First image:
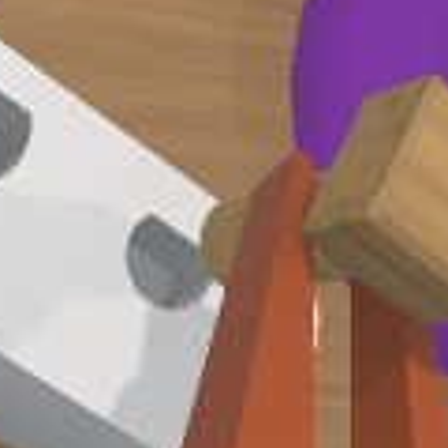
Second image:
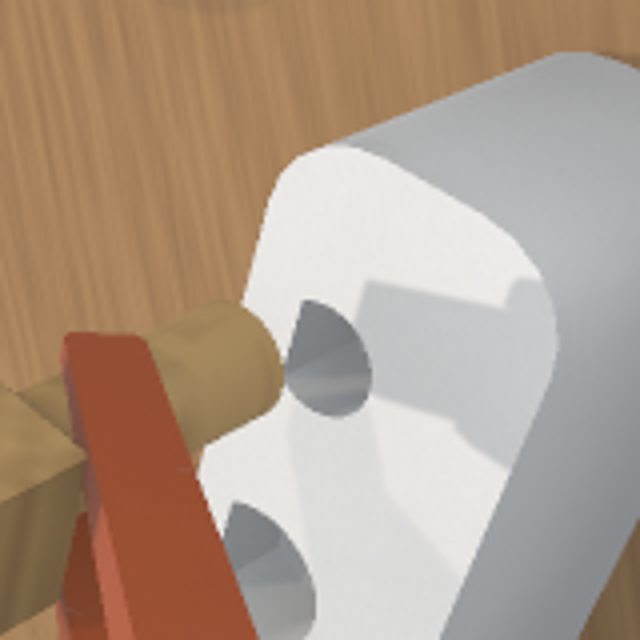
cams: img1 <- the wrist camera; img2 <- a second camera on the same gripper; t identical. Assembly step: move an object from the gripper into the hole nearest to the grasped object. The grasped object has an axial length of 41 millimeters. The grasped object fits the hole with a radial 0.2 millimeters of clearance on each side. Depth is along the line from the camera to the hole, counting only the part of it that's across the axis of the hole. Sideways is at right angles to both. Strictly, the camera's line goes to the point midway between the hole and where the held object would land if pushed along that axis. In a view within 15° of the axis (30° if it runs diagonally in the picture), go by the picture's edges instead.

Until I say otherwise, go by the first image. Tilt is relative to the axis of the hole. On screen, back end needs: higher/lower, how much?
Higher, 2°

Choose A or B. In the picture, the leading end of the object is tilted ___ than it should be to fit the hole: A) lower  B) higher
B

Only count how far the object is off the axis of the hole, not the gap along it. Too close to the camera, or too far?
Too far.

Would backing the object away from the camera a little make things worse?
Yes

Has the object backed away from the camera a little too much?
Yes
